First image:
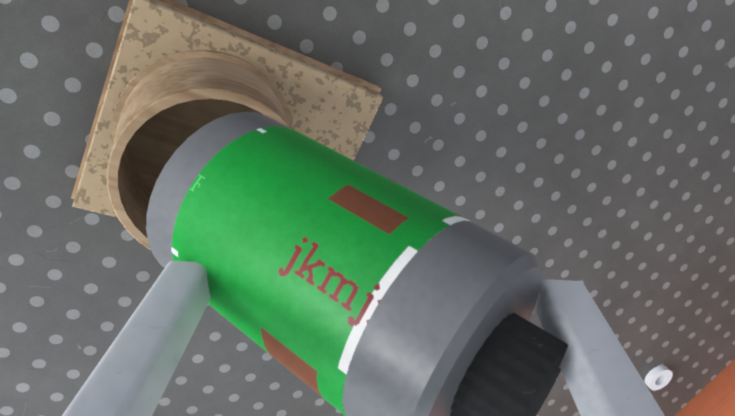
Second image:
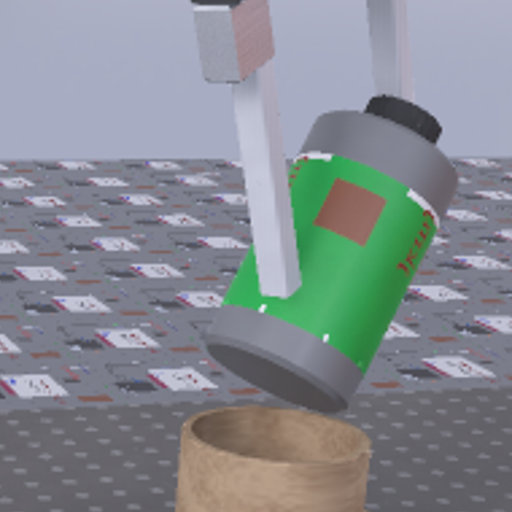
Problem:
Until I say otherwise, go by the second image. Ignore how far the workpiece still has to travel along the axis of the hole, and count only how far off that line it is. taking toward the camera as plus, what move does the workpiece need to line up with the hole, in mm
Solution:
+4 mm
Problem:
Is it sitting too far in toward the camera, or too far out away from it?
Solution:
Too far out away from it
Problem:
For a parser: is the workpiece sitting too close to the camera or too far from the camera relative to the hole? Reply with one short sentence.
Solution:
It is too far from the camera.
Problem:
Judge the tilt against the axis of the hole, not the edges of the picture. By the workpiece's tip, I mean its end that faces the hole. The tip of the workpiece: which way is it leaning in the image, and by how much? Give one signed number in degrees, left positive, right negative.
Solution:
21°
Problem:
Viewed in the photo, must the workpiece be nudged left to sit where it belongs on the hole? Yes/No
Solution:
No
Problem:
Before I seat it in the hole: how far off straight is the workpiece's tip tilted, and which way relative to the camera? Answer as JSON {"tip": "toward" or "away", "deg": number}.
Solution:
{"tip": "toward", "deg": 28}
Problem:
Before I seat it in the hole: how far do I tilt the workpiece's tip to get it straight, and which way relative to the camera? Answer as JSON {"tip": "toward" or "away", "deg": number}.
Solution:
{"tip": "away", "deg": 28}
